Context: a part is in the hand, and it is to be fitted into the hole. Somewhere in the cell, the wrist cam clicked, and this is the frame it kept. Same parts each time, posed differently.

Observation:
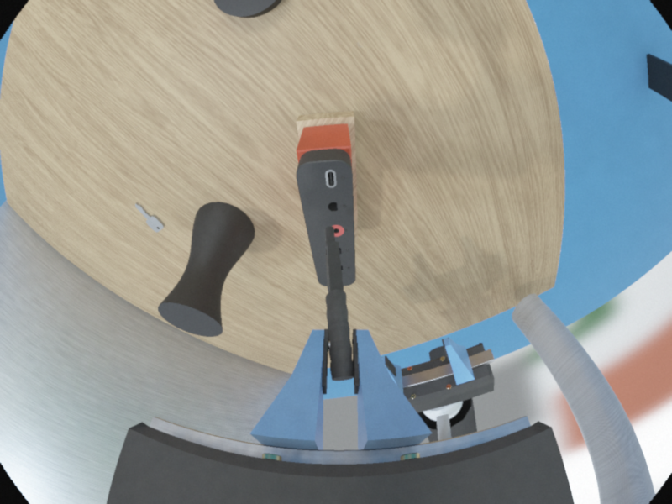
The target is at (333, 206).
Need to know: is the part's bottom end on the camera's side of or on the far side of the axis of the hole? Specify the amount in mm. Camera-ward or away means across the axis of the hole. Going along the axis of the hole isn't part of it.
1.2 mm to the far side

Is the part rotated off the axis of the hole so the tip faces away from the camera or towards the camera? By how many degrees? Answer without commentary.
7 degrees towards

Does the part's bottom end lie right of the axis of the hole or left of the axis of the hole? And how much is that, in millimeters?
1.8 mm left

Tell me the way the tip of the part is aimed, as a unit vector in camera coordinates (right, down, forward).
[-0.08, -0.81, 0.58]

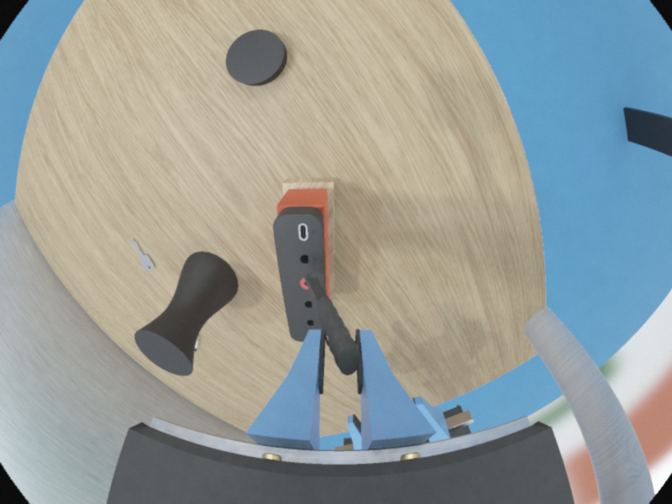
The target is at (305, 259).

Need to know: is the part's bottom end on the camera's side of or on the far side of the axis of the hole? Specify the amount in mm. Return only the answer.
5.8 mm to the far side

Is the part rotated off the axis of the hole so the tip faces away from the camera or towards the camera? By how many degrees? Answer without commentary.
14 degrees away

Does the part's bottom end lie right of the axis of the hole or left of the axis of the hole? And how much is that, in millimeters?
4.6 mm right

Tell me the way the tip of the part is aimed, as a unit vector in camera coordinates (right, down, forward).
[-0.29, -0.30, 0.91]

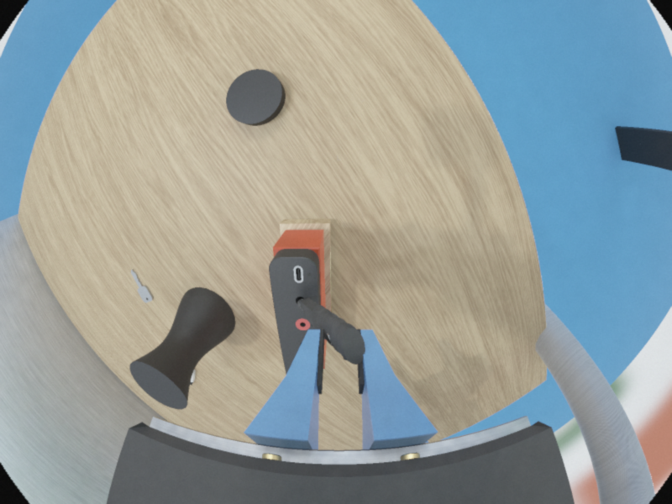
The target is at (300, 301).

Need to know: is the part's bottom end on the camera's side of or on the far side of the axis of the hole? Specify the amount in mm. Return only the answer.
0.6 mm to the camera's side

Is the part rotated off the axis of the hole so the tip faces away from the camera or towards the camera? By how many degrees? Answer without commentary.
25 degrees away

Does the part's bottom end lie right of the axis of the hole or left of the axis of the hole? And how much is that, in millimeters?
1.2 mm right

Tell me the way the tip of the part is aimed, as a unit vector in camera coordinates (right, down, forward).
[-0.38, -0.01, 0.93]

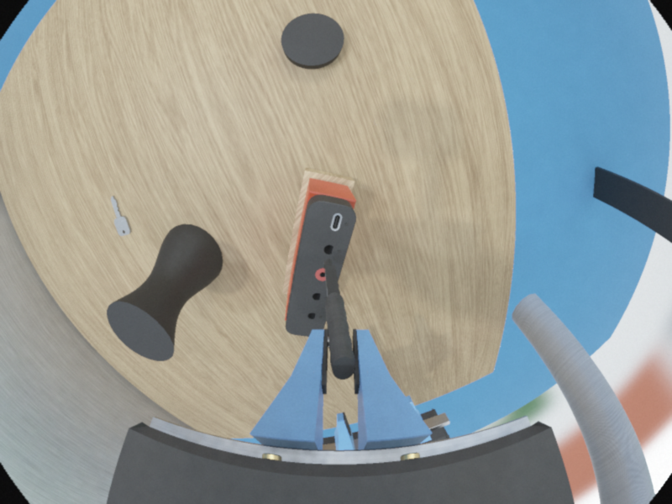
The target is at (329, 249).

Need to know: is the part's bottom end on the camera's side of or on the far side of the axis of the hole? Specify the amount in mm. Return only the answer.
3.1 mm to the far side

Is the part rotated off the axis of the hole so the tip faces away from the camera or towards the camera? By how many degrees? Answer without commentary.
0 degrees

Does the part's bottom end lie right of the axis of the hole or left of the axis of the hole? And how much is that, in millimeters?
1.2 mm left

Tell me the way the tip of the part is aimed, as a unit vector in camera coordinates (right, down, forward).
[-0.10, -0.47, 0.87]

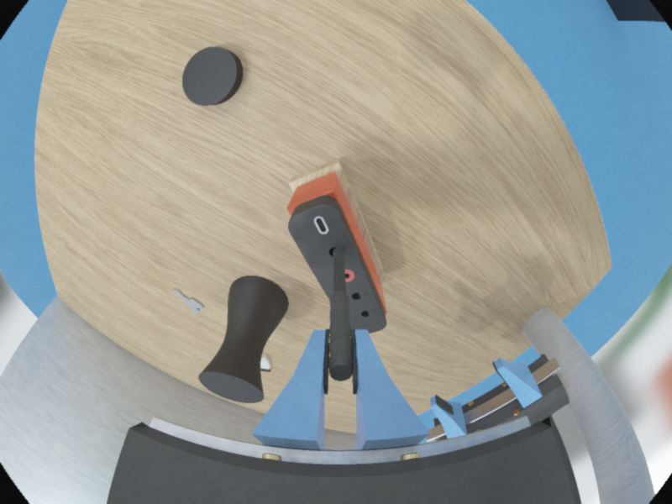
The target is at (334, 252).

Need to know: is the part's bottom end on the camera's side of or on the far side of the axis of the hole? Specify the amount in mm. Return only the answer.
1.0 mm to the camera's side

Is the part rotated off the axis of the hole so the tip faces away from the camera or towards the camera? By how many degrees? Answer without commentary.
4 degrees towards

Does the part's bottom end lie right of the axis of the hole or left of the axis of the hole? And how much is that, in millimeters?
2.3 mm right

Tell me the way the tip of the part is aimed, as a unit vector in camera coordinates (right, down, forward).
[-0.01, -0.60, 0.80]

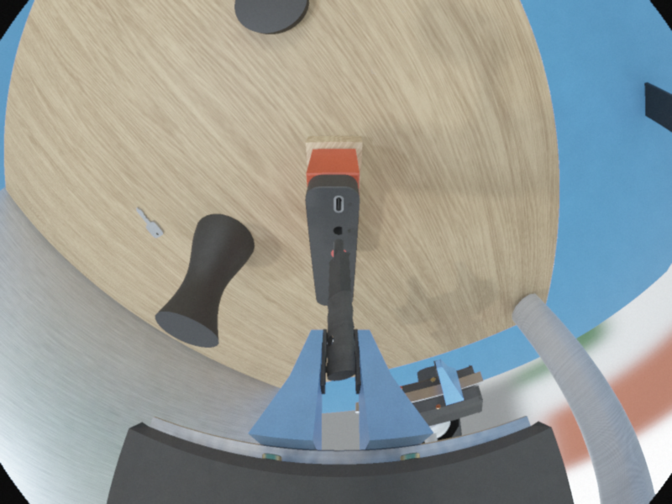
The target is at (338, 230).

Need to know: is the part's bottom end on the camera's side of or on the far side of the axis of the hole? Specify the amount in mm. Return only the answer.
1.2 mm to the camera's side

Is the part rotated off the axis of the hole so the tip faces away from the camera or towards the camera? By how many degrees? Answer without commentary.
0 degrees

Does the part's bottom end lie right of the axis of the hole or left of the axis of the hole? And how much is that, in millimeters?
0.0 mm

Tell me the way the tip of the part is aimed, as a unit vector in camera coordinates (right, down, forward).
[-0.01, -0.69, 0.72]

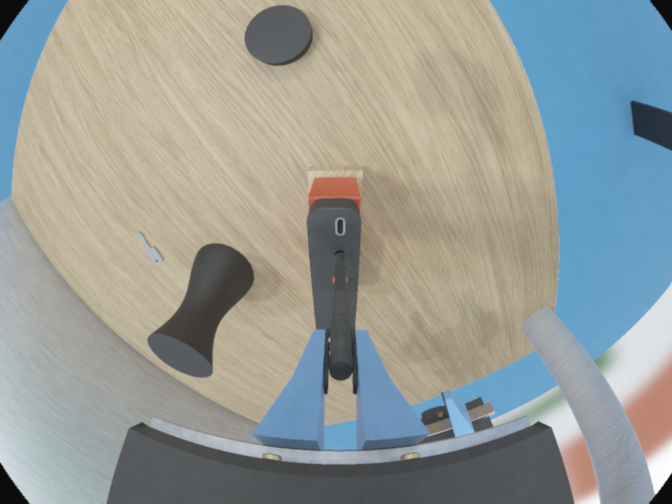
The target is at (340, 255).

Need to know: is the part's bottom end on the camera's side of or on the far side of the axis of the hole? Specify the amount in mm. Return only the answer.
0.0 mm

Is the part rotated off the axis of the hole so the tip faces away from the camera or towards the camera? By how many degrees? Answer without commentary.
0 degrees

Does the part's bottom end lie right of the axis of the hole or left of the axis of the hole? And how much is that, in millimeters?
0.0 mm

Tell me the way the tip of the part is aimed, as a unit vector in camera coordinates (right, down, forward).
[0.00, -0.55, 0.84]

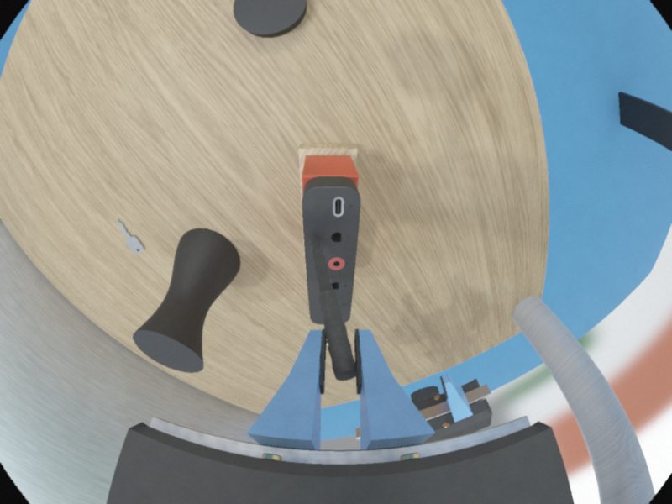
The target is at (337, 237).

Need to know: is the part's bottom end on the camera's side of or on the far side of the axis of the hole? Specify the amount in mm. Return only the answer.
0.7 mm to the far side

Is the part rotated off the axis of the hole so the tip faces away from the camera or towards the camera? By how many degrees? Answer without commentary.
9 degrees towards

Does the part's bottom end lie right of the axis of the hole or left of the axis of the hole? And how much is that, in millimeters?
11.8 mm left

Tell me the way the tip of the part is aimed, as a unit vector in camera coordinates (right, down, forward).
[-0.21, -0.71, 0.67]
